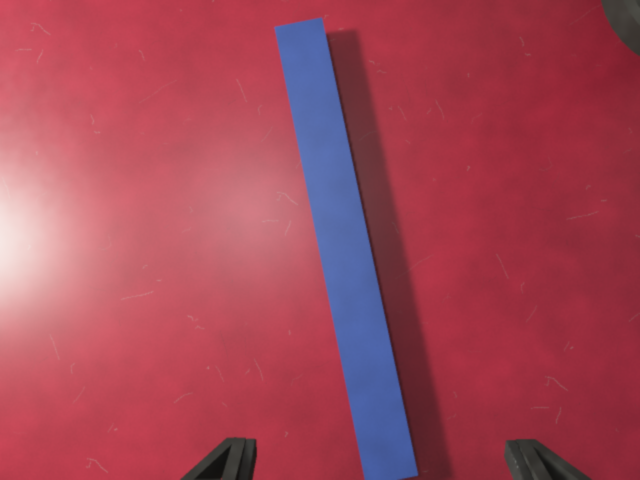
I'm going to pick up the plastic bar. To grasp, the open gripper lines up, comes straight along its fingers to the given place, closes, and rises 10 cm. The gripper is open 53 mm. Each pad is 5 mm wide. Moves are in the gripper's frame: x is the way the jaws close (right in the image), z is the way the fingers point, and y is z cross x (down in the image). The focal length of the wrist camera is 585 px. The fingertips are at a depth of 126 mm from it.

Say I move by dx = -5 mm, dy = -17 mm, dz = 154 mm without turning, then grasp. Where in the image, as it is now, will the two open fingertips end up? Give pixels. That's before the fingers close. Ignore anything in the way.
[286, 194] and [403, 194]

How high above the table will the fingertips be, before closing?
20 mm

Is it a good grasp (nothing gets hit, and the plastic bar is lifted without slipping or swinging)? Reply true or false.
false

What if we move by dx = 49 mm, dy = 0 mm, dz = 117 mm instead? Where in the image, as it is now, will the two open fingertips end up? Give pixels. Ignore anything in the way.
[413, 256] and [545, 256]

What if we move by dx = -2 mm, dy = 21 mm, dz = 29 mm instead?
[266, 440] and [460, 441]

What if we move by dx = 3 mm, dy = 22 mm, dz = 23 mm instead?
[281, 457] and [482, 458]

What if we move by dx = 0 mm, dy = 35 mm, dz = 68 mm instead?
[285, 401] and [439, 401]
